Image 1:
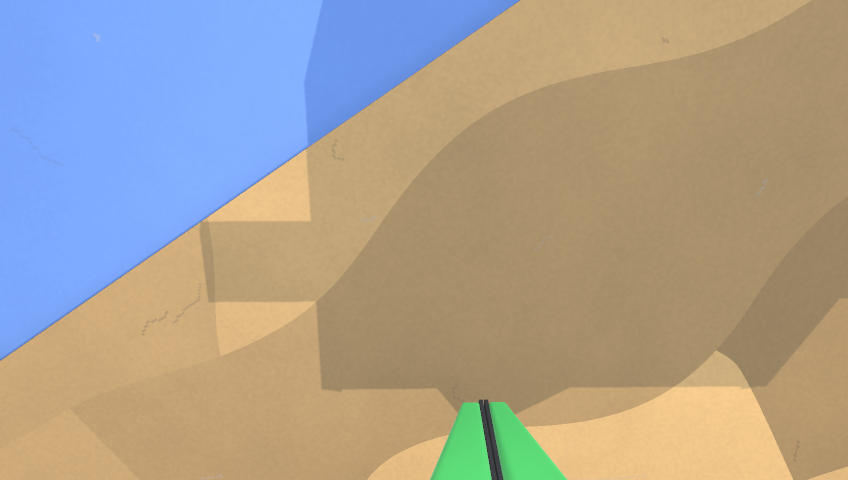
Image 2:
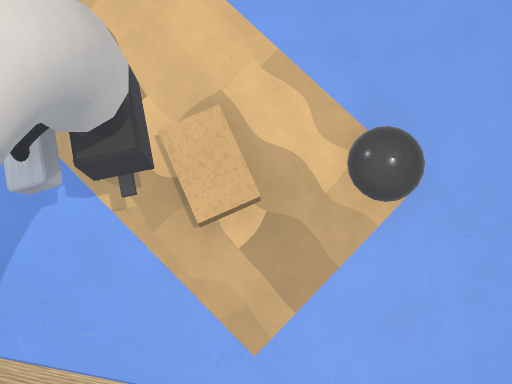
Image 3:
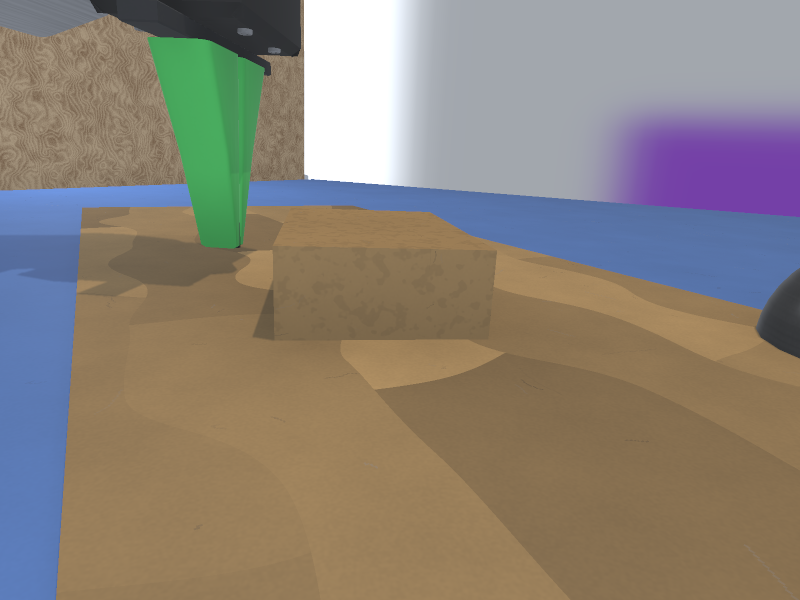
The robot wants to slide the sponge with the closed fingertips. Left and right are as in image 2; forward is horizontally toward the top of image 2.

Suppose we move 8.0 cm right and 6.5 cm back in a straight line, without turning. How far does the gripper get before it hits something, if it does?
About 4.0 cm
